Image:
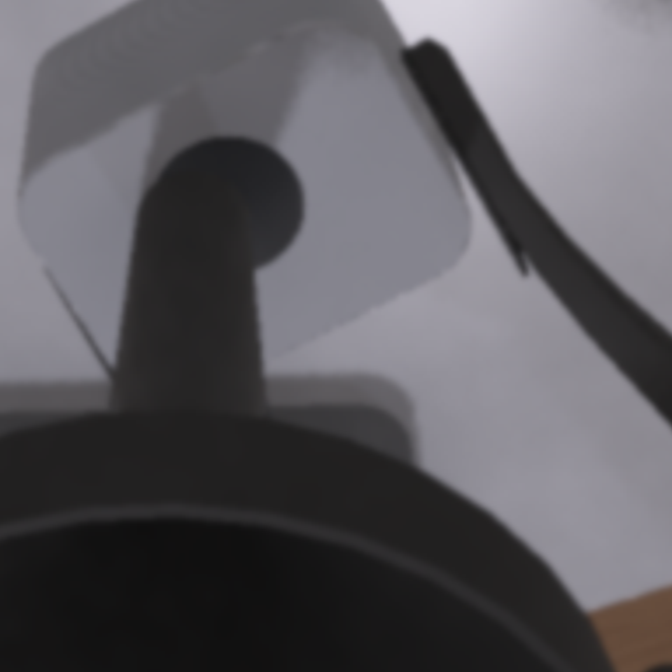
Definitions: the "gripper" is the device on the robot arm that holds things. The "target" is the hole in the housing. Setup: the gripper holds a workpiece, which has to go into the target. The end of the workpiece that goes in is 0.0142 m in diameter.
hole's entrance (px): [227, 206]
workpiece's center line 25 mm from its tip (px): [189, 349]
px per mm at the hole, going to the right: 10.0
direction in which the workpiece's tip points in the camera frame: [0.10, -0.43, 0.90]
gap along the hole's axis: 2.4 mm
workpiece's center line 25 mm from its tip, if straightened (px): [198, 340]
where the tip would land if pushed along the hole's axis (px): [192, 211]
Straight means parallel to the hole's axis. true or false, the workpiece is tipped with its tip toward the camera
true
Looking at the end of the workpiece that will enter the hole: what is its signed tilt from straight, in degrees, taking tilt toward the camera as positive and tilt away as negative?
2°
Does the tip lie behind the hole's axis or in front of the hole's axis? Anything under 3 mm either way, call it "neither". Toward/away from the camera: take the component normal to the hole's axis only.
neither
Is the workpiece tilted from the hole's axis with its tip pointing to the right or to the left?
right
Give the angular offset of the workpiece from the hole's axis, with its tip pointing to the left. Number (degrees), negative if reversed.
-2
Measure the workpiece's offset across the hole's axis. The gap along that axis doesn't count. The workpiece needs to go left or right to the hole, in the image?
Right
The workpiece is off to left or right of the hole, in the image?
Left
